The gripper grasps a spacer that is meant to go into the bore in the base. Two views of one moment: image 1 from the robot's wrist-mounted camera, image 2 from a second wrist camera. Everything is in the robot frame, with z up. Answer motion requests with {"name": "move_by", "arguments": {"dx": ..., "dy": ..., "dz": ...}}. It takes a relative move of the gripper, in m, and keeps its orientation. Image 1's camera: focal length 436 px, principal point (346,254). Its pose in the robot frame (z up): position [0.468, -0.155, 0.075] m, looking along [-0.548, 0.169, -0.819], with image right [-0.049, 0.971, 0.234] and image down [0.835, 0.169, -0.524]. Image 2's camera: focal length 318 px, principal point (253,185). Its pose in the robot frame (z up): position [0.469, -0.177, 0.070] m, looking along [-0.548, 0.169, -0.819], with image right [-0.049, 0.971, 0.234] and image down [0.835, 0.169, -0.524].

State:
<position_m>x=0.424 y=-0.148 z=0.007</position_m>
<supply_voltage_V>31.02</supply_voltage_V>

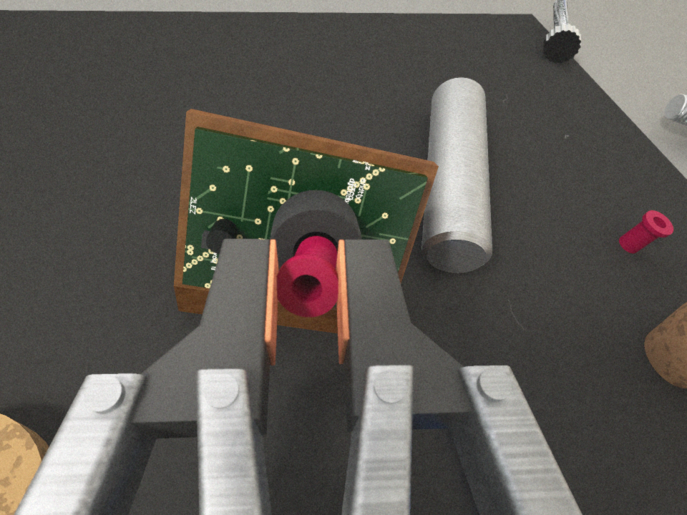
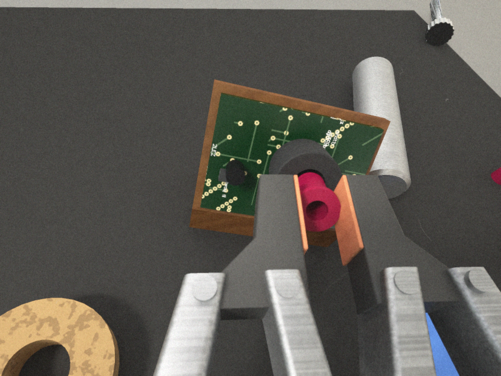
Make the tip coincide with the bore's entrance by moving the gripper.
{"name": "move_by", "arguments": {"dx": -0.001, "dy": 0.000, "dz": 0.000}}

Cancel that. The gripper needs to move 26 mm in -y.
{"name": "move_by", "arguments": {"dx": 0.000, "dy": -0.026, "dz": 0.000}}

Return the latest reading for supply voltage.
31.02 V
